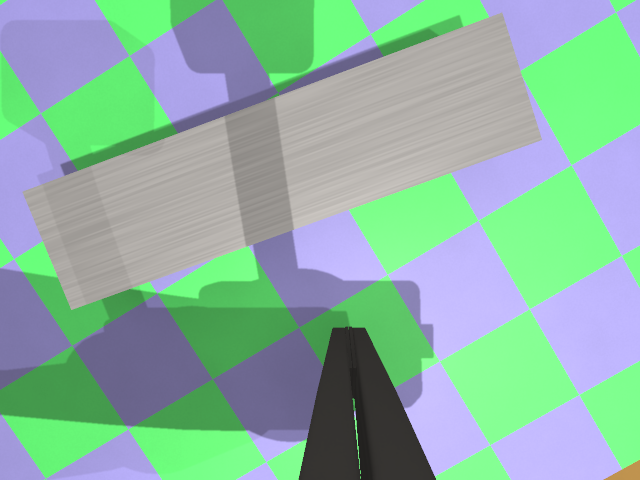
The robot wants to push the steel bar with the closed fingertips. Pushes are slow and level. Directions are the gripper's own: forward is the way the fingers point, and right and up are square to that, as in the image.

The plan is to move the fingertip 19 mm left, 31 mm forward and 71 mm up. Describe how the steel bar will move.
It slides, and turns counterclockwise by about 20° (seen from above).

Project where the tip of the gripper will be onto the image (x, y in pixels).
(298, 144)

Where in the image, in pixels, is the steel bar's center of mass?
(284, 171)

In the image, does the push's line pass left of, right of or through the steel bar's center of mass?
Right of it

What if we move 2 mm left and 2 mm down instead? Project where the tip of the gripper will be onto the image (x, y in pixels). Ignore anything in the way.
(342, 344)
